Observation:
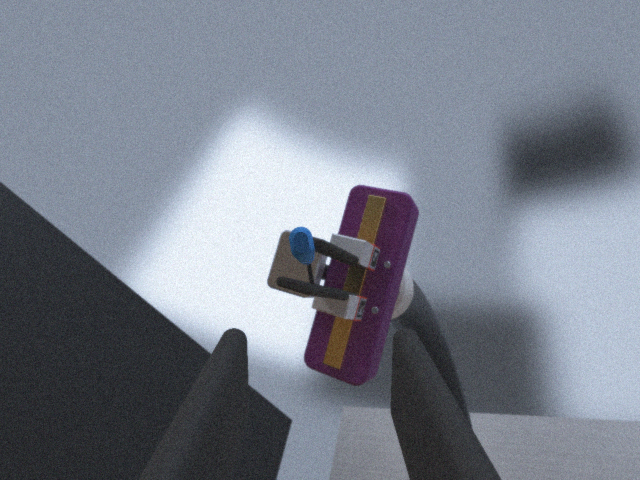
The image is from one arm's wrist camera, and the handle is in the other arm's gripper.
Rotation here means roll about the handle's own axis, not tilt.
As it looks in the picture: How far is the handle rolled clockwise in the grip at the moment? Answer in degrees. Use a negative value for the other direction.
-25.5
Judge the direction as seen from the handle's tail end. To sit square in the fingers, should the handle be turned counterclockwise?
yes
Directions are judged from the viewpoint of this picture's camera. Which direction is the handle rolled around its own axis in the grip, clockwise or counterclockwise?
counterclockwise
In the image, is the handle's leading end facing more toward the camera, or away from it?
toward
